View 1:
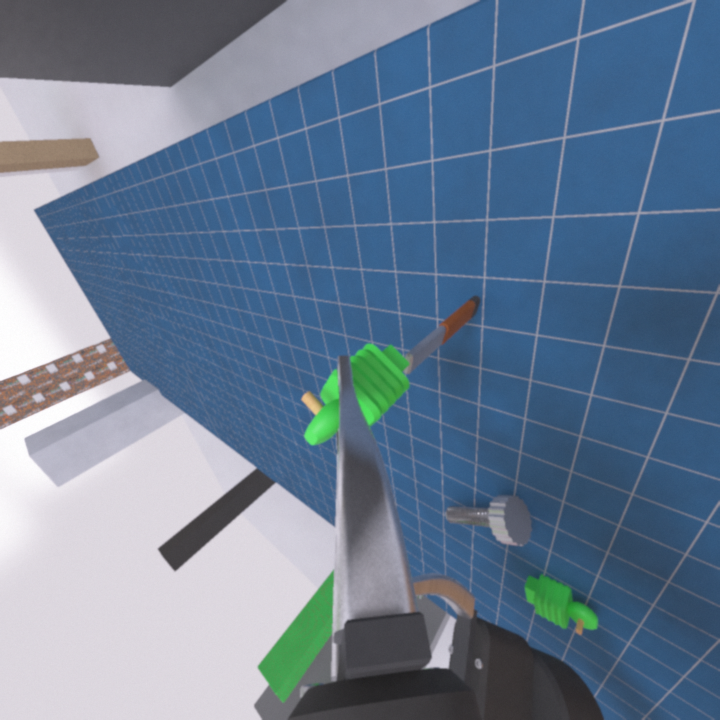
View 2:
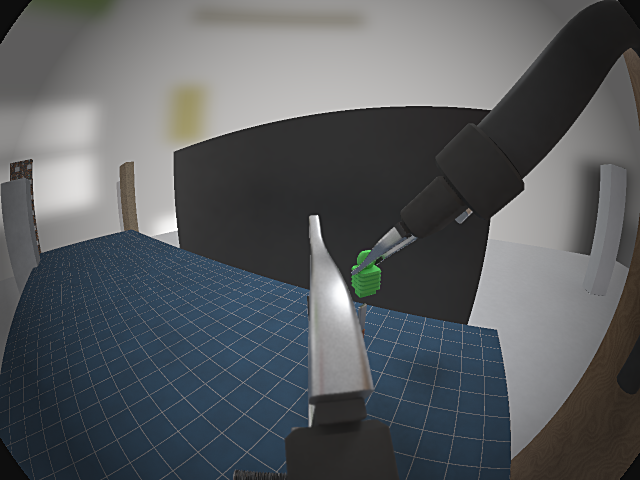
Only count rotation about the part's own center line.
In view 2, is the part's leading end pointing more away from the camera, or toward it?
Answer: away

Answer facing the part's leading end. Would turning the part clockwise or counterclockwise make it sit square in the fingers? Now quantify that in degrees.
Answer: clockwise, 25°

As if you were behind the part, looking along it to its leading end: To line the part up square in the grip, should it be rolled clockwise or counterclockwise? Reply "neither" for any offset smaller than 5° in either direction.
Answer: counterclockwise
